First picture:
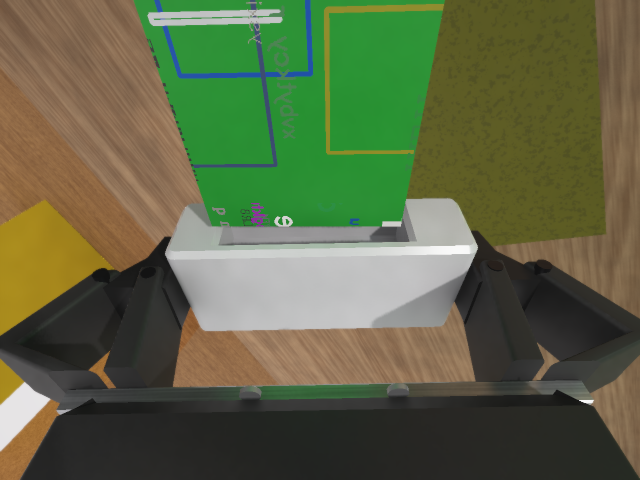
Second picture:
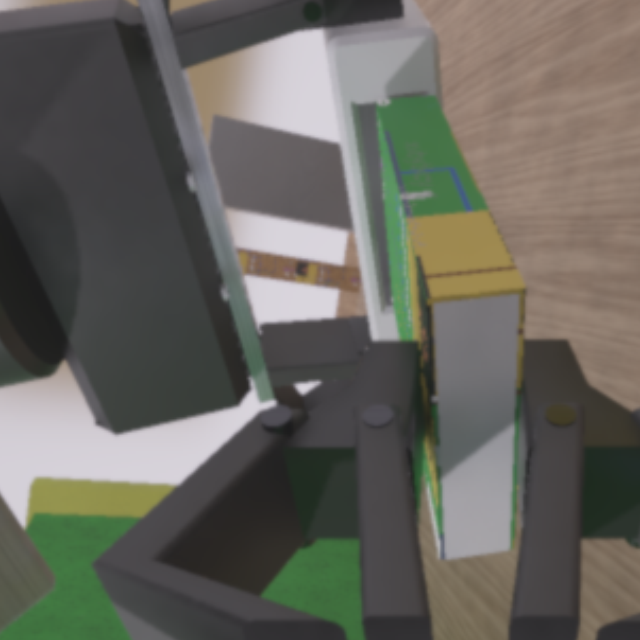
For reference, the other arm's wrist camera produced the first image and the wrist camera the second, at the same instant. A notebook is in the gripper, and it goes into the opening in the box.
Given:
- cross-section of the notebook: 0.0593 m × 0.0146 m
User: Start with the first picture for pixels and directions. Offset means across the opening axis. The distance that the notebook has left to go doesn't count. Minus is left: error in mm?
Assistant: -2.1 mm
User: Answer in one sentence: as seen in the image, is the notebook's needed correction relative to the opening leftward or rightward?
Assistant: Its needed correction is rightward.
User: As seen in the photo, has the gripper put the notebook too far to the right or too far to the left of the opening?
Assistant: It has put it too far to the left.
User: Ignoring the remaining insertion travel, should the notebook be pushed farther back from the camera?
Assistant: No.
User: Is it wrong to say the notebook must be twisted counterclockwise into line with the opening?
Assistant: No
